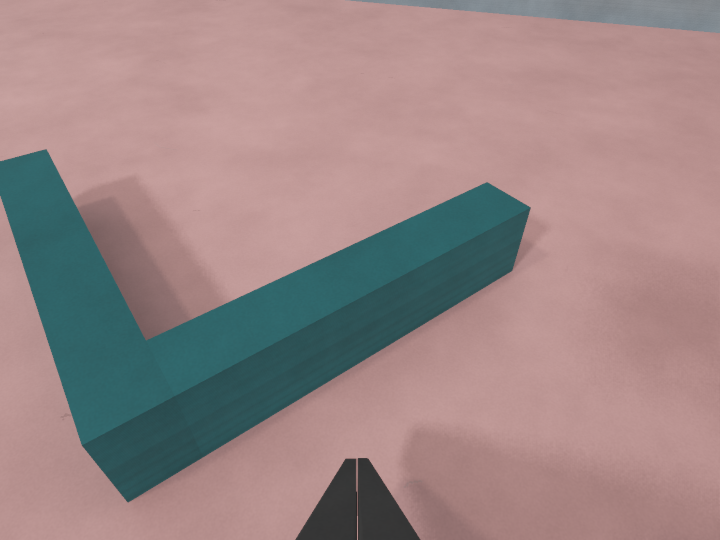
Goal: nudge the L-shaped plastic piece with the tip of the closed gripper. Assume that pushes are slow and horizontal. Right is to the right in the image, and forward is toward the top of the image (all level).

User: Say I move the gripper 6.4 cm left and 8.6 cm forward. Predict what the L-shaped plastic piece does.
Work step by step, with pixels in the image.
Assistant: The push goes from (357, 472) to (192, 250).
In the image, it goes mostly up.
The center of mass is at (210, 291). Projected to the push's height, it's at (205, 274).
The push's line passes through the center of mass.
Pushing up, through the center of mass, slides it with almost no turn.
Answer: It slides along with almost no turn.

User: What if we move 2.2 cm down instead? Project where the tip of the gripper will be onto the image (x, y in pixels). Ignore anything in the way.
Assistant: (357, 508)

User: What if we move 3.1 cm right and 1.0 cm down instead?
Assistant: (475, 489)

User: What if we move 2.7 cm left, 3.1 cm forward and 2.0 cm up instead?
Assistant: (258, 324)
